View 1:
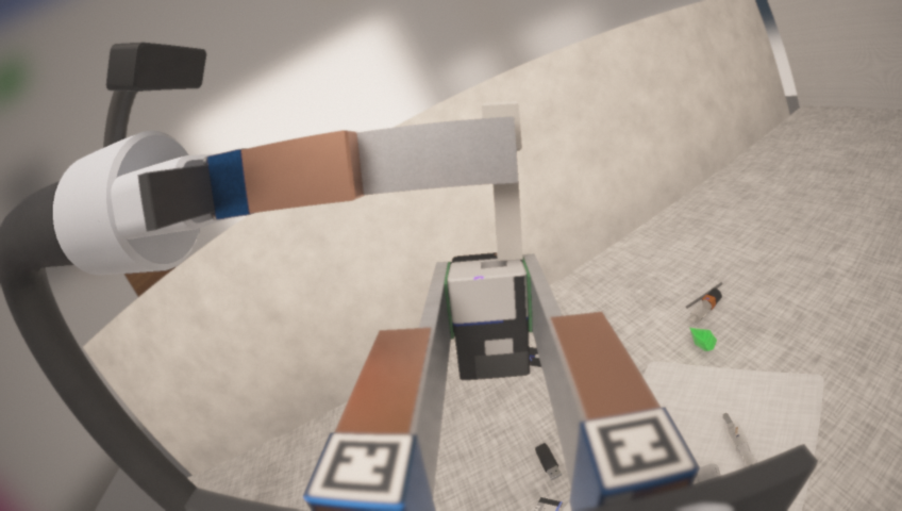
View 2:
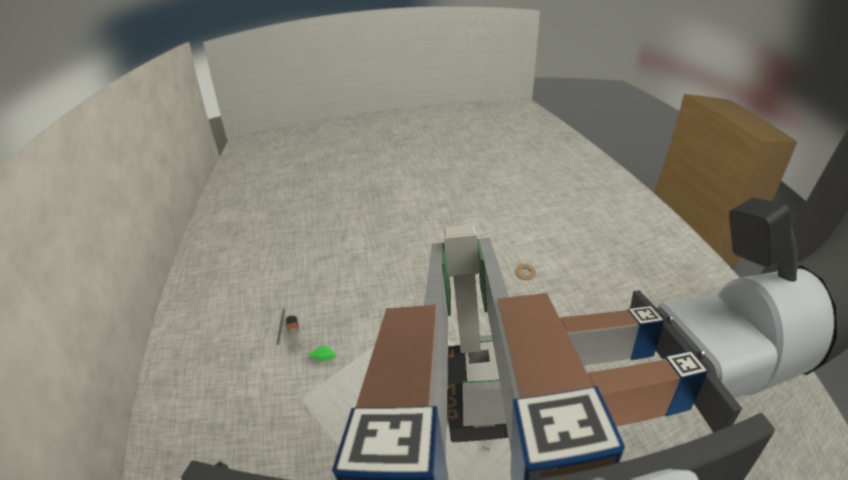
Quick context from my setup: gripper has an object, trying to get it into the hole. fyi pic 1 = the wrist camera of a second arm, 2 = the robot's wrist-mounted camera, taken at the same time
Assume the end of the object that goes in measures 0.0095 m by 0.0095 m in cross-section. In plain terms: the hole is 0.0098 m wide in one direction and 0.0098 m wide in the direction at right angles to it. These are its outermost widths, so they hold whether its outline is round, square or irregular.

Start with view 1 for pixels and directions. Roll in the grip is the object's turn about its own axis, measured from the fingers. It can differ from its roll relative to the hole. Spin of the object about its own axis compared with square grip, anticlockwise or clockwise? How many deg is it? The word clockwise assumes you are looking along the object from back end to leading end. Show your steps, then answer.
Across its leading end, its midline runs from (497, 257) to (521, 255)
Square in the fingers, that would run from (497, 257) to (521, 255)
So it's rolled about 0°
So: 0°
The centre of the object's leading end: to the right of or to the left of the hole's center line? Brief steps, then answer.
Leading end at (509, 256), hole at (493, 263)
Gap along the axis ≈ 1.3 mm
Pushed straight in, it lands at (509, 259)
Its miss has a component of 16.1 px to the right
Scale that way ≈ 2.56 px/mm
Offset = 16.1 / 2.56 = 6.3 mm
So: right
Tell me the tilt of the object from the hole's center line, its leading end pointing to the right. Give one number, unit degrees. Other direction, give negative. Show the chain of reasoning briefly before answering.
Leading end at (509, 256)
50 mm back along its center line: (501, 127)
If it were straight, that would be at (498, 127)
The difference has a component of 2.9 px to the right
At about 2.68 px/mm, that's 2.9 / 2.68 = 1.1 mm
Its back end leans asin(1.1 / 50) = 1° that way, so its leading end points to the left
So: -1
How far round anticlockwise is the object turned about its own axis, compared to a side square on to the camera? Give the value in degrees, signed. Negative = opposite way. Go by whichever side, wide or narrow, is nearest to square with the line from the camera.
+4
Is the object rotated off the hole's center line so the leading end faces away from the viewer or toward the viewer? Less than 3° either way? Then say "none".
none
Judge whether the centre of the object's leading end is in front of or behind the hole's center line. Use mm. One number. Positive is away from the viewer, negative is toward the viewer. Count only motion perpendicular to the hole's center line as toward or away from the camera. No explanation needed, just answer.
+3.7
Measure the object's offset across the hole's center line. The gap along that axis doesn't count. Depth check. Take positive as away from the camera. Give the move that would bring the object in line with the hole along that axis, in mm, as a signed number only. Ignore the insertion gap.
-3.7
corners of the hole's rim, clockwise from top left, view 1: (481, 261), (505, 258), (507, 266), (481, 268)
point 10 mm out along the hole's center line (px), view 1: (491, 238)
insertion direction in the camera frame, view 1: [0.11, 0.96, 0.27]
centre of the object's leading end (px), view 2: (470, 346)
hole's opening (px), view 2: (478, 356)
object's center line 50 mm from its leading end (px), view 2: (461, 249)
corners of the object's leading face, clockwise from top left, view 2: (460, 341), (479, 340), (480, 351), (460, 353)
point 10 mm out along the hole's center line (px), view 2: (477, 339)
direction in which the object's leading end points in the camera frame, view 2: [0.13, 0.94, 0.31]
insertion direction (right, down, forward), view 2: [0.12, 0.94, 0.33]
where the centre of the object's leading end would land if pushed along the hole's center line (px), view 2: (470, 348)
